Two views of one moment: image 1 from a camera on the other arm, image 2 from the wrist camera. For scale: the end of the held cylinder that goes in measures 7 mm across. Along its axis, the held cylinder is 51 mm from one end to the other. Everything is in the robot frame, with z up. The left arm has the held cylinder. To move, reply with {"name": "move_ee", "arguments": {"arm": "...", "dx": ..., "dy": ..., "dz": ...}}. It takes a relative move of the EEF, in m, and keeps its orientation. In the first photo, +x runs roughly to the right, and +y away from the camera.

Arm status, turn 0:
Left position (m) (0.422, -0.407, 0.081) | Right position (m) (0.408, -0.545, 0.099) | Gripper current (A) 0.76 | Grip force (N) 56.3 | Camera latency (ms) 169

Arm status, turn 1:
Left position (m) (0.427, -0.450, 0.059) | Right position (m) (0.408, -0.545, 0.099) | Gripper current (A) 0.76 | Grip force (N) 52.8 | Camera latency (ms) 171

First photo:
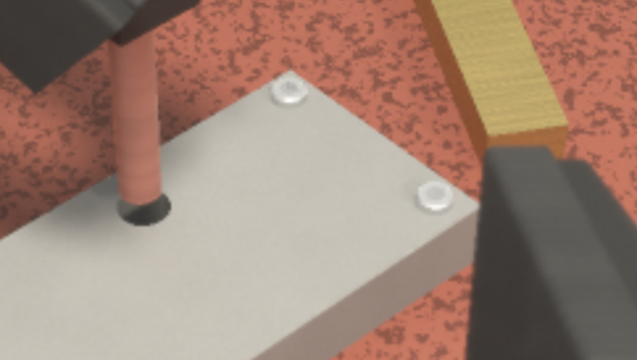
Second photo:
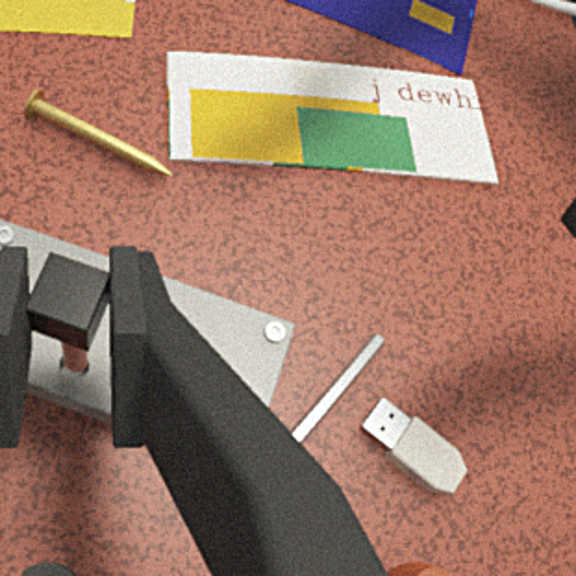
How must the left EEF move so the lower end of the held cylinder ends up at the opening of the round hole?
{"name": "move_ee", "arguments": {"arm": "left", "dx": 0.000, "dy": 0.001, "dz": -0.005}}
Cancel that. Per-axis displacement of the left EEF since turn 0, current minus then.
(0.005, -0.043, -0.022)
